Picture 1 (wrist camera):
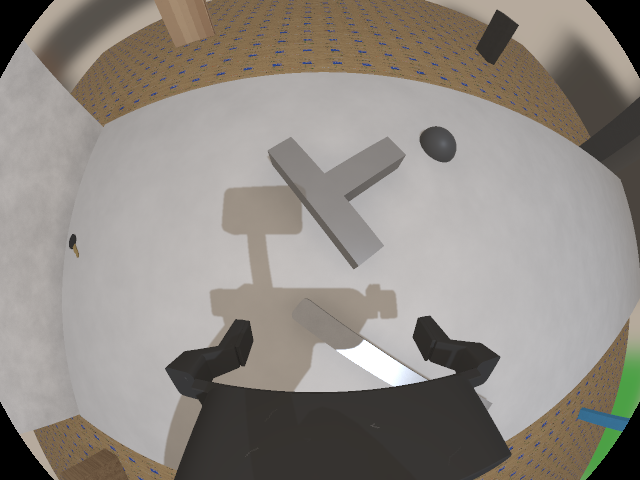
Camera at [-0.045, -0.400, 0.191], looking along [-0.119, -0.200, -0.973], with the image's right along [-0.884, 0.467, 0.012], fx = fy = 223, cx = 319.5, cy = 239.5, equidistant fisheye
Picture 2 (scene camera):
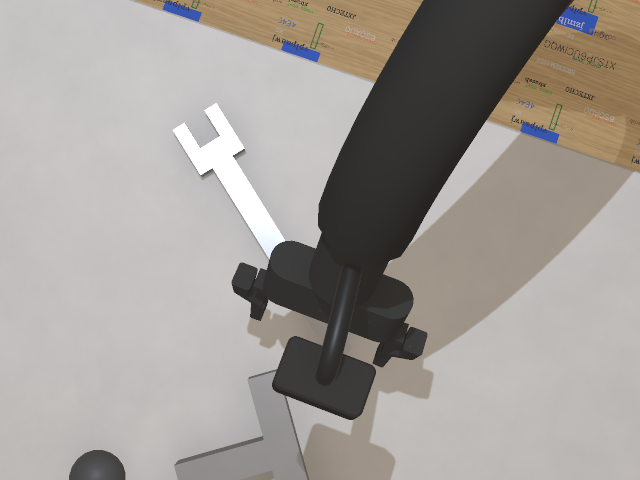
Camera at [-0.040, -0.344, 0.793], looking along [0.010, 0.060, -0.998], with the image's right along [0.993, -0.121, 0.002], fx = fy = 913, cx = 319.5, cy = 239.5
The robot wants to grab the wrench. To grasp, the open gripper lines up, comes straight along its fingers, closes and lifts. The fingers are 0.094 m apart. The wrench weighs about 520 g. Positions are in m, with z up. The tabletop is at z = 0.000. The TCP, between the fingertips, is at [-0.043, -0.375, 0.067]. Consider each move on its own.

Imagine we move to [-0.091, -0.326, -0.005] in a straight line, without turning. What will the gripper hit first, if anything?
The wrench

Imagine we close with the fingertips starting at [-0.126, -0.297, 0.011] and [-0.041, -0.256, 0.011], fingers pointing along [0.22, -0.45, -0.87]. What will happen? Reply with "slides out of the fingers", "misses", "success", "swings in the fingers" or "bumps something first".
success

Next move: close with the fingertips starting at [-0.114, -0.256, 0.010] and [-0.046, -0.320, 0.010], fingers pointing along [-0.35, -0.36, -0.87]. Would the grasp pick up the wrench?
No

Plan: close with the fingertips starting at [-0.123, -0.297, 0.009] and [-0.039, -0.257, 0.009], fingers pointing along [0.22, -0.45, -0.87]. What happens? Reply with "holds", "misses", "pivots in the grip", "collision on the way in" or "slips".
holds

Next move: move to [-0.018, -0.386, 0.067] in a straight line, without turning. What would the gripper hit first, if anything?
Nothing

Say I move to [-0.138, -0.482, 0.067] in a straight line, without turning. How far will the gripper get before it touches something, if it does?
All the way

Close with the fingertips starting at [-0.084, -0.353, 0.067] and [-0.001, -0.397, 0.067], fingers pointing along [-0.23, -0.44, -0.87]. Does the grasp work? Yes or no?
No

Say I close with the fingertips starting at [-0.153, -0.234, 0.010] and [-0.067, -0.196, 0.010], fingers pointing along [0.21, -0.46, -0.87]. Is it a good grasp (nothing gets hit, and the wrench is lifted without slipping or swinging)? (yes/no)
no

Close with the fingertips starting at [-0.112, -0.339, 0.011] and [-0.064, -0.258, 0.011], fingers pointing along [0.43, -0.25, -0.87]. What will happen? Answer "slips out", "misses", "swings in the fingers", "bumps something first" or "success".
slips out

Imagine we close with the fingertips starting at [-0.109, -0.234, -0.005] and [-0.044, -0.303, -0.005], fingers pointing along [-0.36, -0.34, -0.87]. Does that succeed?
No.

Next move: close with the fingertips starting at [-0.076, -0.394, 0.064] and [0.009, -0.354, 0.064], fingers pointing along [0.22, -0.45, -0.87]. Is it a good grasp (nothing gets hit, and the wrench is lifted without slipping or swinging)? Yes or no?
No

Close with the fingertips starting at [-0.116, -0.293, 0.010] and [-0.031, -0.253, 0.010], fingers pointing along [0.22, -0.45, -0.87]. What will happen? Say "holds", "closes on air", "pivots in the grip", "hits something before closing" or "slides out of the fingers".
holds
